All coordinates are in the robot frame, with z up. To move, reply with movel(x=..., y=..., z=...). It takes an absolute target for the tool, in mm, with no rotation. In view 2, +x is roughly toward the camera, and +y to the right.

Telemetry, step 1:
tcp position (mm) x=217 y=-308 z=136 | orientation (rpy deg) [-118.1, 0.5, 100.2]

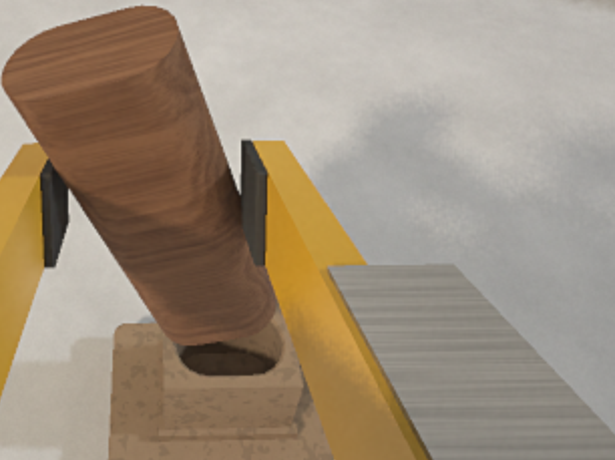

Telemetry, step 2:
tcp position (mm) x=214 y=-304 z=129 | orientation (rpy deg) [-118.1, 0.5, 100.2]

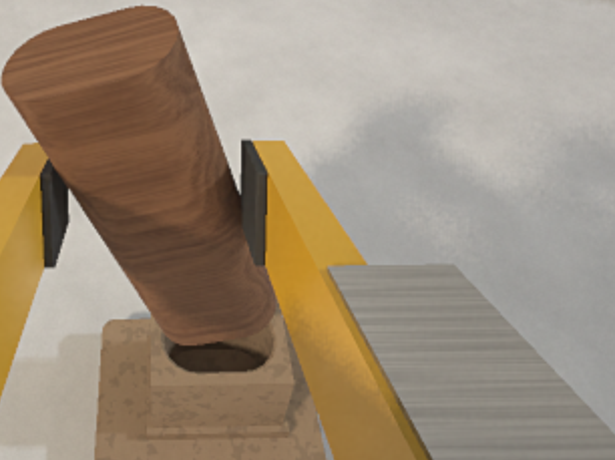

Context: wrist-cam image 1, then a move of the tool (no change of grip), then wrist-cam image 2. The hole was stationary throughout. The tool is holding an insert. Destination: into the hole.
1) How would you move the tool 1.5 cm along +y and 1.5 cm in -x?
movel(x=199, y=-289, z=129)
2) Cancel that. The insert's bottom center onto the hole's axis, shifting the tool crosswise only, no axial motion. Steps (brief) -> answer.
Now at x=214 y=-304 z=129
Move by x=-6 y=2 z=0
x: 214 - 6 = 208
y: -304 + 2 = -302
z: 129 + 0 = 129
Final answer: movel(x=208, y=-302, z=129)
